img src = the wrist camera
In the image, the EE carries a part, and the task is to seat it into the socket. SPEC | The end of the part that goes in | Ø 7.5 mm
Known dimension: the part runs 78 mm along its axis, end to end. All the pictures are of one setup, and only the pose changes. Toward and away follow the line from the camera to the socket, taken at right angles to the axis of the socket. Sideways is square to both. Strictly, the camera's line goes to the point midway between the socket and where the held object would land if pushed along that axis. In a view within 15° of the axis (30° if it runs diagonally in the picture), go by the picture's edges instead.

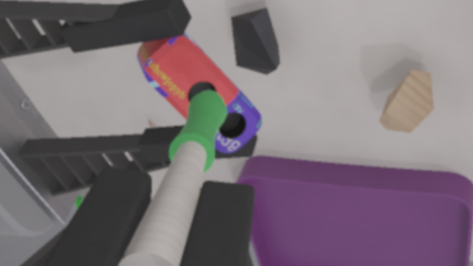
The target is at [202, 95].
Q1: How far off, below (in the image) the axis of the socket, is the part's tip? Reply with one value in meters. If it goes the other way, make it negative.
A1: -0.0037
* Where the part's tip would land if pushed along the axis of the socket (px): [197, 83]
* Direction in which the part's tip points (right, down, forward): [0.01, -0.17, 0.99]
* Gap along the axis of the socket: 0.0145 m

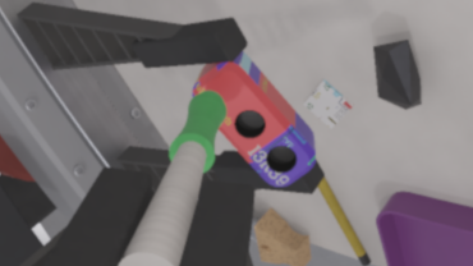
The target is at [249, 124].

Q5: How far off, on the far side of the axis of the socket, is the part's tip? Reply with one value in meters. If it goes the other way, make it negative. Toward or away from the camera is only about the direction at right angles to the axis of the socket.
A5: -0.0065
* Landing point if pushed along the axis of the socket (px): [213, 92]
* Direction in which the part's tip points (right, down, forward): [0.01, -0.17, 0.99]
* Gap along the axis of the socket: 0.0080 m

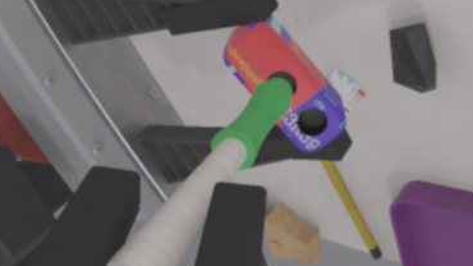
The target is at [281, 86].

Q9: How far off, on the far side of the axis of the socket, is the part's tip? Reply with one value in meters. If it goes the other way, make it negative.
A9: -0.0031
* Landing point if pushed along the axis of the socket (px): [280, 75]
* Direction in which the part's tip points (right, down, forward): [0.29, -0.26, 0.92]
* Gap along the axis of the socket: 0.0125 m

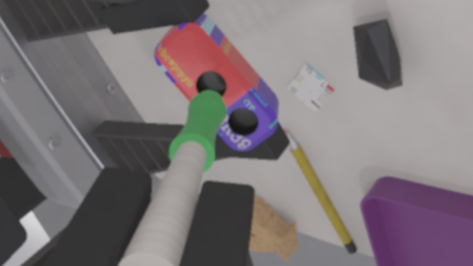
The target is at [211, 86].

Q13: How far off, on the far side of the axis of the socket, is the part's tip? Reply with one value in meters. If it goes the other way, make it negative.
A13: +0.0005
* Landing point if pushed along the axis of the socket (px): [215, 89]
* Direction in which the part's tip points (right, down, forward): [0.01, -0.17, 0.99]
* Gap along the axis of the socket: 0.0105 m

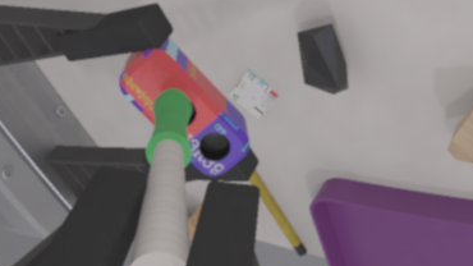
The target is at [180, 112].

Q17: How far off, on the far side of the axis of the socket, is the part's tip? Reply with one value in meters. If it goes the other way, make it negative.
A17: -0.0043
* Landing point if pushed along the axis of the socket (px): [173, 96]
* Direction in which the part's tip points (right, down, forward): [-0.14, -0.18, 0.97]
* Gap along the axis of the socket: 0.0026 m

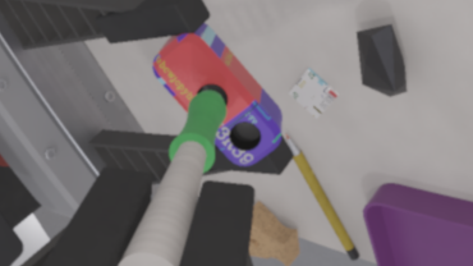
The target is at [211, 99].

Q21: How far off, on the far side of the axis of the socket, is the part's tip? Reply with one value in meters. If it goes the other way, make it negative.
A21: -0.0001
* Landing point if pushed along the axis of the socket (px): [211, 98]
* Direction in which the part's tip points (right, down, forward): [0.01, -0.17, 0.98]
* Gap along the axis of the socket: 0.0028 m
